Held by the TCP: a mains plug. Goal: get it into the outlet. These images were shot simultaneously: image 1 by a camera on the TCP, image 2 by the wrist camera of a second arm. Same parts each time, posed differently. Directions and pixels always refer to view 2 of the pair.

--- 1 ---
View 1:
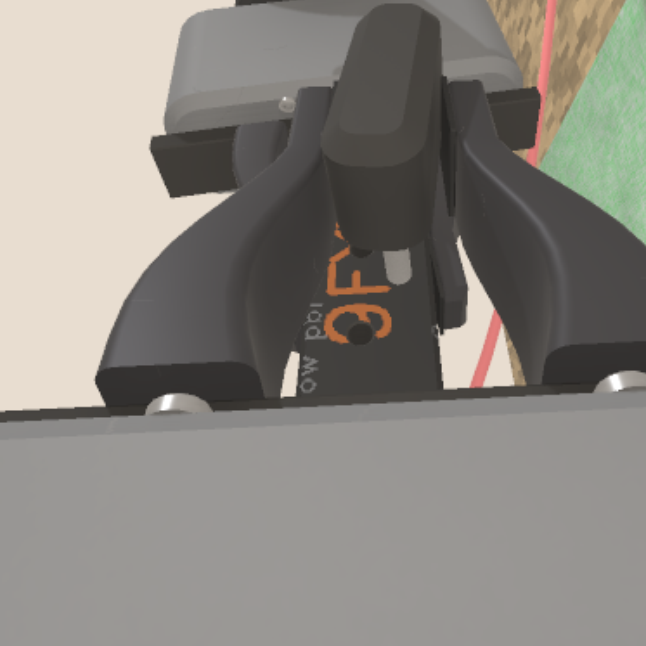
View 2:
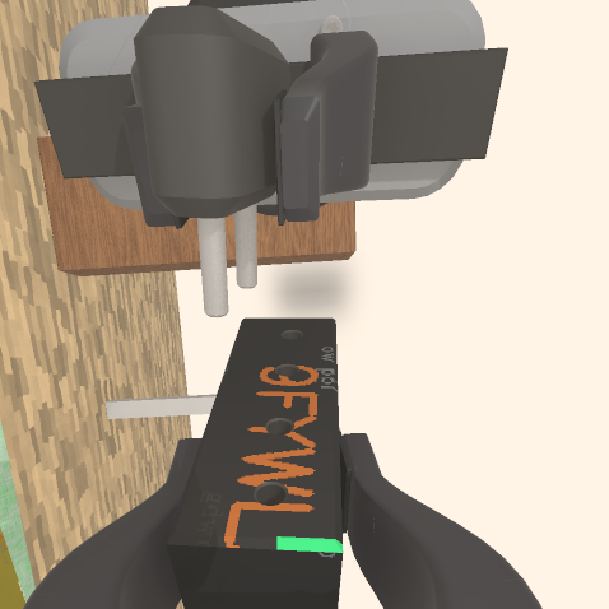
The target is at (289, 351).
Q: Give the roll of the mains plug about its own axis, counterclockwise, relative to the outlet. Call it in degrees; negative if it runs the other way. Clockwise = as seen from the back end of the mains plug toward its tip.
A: -9

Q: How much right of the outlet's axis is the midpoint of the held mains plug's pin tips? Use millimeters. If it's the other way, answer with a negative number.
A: -11.9

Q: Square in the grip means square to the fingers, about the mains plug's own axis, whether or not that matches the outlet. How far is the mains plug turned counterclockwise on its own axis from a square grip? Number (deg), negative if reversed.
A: -9

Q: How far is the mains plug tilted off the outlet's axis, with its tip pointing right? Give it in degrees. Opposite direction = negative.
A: -3

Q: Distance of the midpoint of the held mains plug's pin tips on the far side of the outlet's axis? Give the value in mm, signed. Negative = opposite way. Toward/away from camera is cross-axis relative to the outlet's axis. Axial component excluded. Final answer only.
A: -15.2
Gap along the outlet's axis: 19.6 mm

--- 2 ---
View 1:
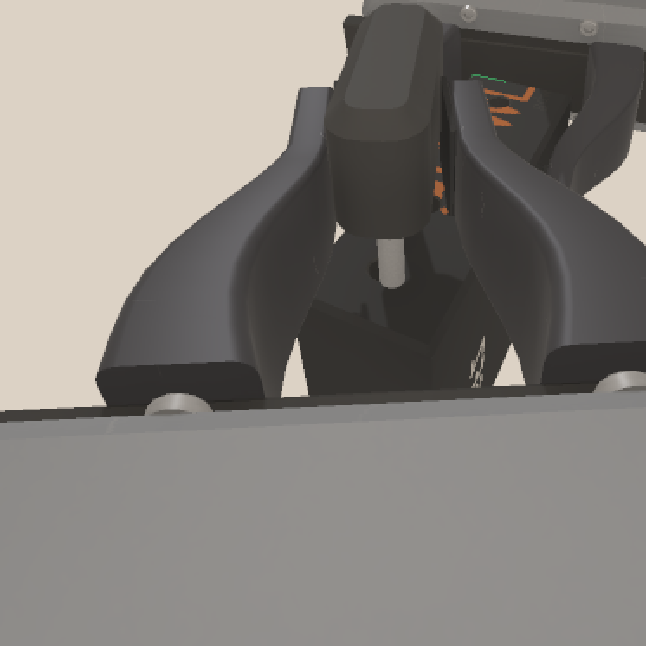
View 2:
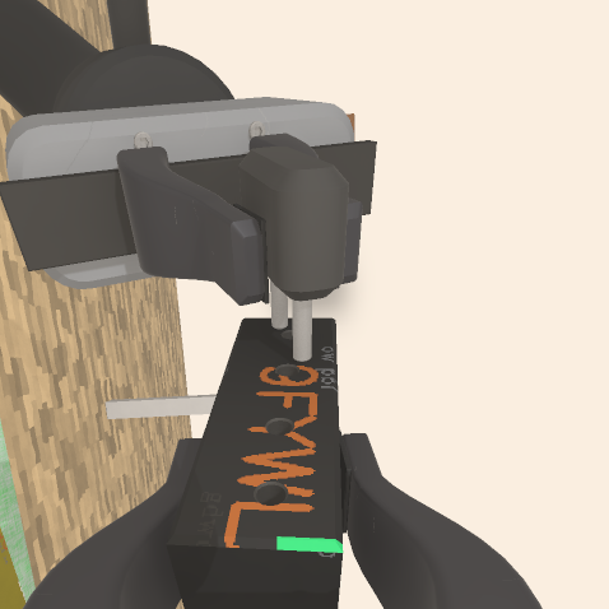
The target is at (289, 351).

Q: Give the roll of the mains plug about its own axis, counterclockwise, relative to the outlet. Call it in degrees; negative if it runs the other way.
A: +21

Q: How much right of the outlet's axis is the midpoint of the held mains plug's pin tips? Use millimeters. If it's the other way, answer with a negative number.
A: +0.2

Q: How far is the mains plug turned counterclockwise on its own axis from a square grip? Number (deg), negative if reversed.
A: -9

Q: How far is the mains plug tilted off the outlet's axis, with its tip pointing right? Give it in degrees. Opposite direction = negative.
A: 0

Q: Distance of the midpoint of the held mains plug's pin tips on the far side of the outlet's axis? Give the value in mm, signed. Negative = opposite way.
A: +3.1
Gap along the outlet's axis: 1.1 mm

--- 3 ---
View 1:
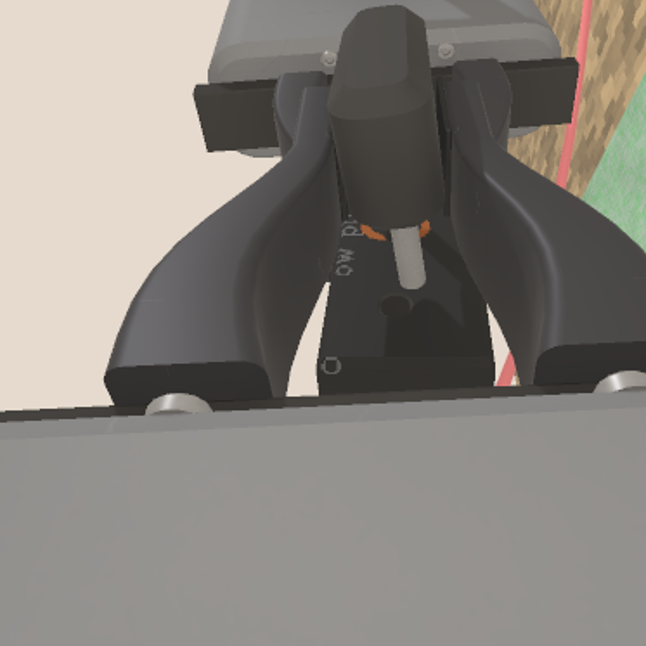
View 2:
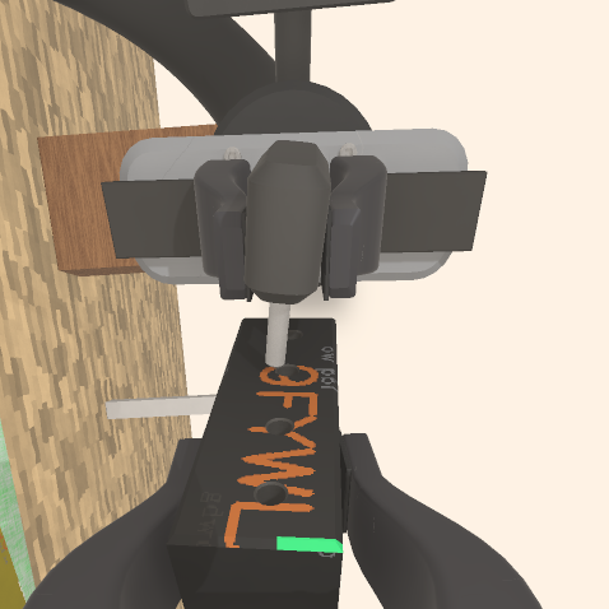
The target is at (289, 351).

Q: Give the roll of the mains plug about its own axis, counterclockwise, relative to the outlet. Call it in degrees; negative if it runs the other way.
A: +1

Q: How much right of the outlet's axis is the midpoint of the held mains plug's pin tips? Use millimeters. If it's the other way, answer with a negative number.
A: -3.0

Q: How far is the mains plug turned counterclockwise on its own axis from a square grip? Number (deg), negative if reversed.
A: -2

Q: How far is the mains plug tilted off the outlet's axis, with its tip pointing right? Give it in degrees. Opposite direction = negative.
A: -6

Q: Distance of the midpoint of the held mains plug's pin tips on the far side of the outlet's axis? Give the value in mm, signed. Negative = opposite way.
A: -2.1
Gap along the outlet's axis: 2.8 mm

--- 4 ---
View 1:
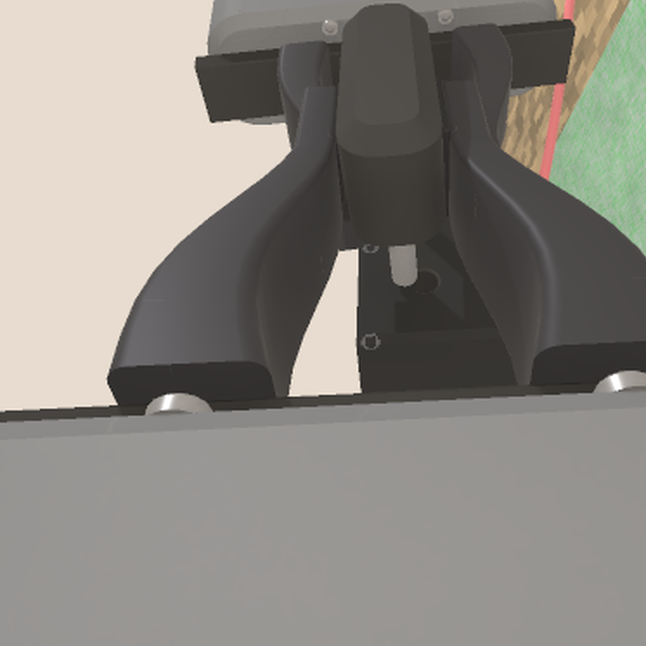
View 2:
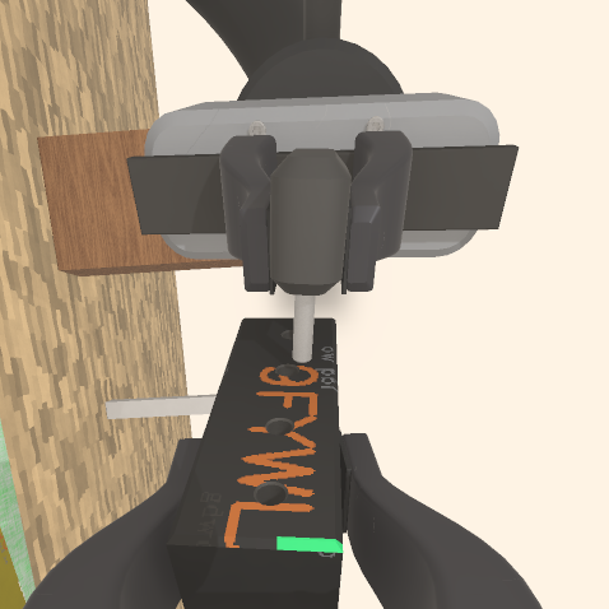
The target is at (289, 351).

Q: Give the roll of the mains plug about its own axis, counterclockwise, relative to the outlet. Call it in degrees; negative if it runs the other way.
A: 0

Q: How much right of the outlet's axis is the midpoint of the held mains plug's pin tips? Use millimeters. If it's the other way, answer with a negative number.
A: +3.4

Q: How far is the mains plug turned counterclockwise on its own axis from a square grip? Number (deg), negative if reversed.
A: 0

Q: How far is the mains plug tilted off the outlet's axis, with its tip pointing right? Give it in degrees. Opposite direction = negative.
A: -3
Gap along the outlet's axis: 1.8 mm
